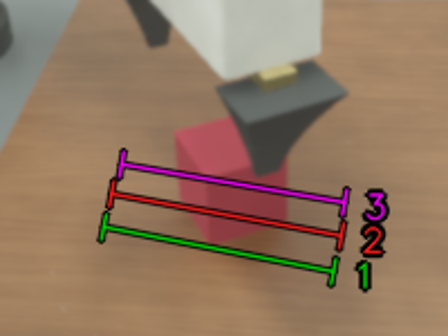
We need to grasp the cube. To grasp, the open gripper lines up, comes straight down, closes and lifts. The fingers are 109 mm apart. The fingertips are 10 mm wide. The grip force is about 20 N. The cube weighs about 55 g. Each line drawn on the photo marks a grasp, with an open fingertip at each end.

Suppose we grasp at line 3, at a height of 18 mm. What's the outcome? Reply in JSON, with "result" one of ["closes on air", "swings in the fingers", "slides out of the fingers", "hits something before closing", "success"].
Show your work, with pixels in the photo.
Open fingertips: (121, 164) and (344, 202)
Way in: clear.
The fingers overlap it by 22 mm from their tips.
Width at the pads: 54 mm
Once gripped, the pads press on it head-on.
Weight: about 55 g
Center of mass: (231, 177), 2 mm horizontally from the middle of where it's gripped
The pads can hold that.
Answer: {"result": "success"}
